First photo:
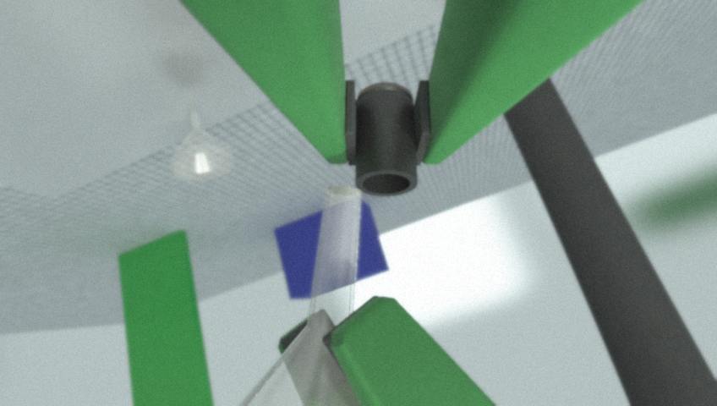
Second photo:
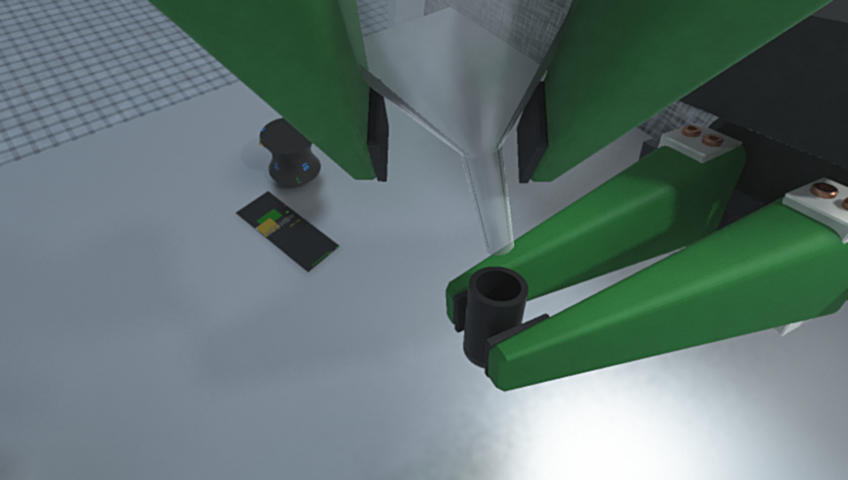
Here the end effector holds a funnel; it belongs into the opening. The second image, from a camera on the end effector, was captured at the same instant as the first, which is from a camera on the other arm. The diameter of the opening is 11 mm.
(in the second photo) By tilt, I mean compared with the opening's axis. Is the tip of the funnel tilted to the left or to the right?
The tip is tilted to the right.
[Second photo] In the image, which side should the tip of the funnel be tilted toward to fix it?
Left
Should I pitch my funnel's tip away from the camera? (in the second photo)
No.
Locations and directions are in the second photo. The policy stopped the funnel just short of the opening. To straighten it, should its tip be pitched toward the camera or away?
Its tip should be pitched toward the camera.
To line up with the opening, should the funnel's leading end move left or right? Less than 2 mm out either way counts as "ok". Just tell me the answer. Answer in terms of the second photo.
ok
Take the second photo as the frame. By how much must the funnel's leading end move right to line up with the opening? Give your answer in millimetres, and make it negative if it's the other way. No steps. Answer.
+1.2
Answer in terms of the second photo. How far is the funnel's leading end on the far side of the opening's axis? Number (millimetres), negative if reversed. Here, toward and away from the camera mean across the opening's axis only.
+10.8
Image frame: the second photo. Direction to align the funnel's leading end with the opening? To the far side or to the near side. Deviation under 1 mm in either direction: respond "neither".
near side
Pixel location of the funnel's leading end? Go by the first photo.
(343, 189)
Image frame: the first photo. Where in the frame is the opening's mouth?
(386, 184)
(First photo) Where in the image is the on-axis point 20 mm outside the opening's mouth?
(388, 270)
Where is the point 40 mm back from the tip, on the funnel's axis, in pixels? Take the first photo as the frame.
(323, 387)
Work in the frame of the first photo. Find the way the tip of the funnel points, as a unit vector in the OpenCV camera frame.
[0.09, -0.99, 0.13]
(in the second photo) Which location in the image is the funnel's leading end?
(499, 245)
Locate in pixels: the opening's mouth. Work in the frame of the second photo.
(498, 285)
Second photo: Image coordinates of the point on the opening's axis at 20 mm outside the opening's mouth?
(508, 216)
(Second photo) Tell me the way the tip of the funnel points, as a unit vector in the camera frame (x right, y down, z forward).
[0.23, 0.76, 0.60]
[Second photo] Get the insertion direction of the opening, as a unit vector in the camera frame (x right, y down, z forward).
[-0.02, 0.80, 0.60]
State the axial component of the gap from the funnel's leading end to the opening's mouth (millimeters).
3.7 mm
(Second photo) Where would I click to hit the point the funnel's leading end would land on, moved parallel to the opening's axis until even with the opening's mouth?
(497, 257)
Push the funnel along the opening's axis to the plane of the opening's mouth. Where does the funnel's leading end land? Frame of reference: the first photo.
(344, 173)
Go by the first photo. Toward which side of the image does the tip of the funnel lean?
Right
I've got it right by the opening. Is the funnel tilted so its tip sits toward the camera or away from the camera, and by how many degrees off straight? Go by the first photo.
Tip toward the camera, 14°
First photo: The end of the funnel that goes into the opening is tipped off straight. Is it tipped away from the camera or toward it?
toward
